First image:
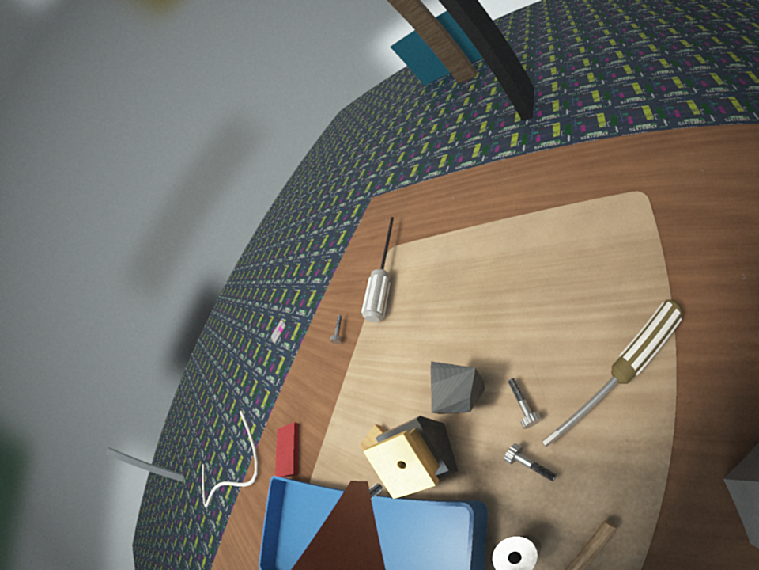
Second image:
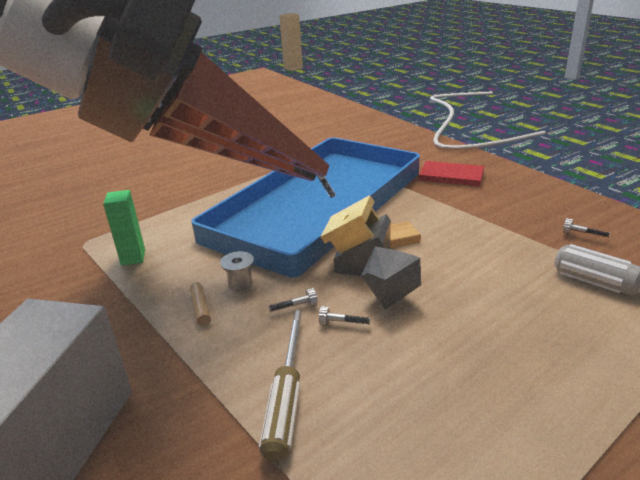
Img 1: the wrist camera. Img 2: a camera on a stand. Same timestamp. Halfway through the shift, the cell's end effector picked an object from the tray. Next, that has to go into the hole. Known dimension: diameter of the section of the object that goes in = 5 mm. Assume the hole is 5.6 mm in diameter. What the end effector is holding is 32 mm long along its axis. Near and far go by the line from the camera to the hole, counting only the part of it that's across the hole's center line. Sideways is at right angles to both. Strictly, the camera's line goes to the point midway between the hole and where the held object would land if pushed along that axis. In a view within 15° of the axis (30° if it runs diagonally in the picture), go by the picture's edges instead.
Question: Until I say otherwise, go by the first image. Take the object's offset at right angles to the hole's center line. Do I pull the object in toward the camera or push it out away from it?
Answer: Pull it in toward the camera, 10 mm.
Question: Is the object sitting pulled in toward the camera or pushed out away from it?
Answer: Pushed out away from the camera, 10 mm.
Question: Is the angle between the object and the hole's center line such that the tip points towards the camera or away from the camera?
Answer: Away
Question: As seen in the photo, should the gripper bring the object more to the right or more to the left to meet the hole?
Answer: It should bring it more to the right.
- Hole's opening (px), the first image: [401, 465]
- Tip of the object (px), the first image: [378, 486]
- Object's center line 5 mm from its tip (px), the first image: [374, 490]
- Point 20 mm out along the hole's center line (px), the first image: [386, 482]
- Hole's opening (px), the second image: [345, 217]
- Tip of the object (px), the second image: [333, 196]
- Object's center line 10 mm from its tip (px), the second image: [326, 185]
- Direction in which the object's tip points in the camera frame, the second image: [0.51, 0.76, 0.40]
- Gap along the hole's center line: 16 mm
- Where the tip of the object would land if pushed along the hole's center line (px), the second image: [345, 212]
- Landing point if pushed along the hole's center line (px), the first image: [391, 473]
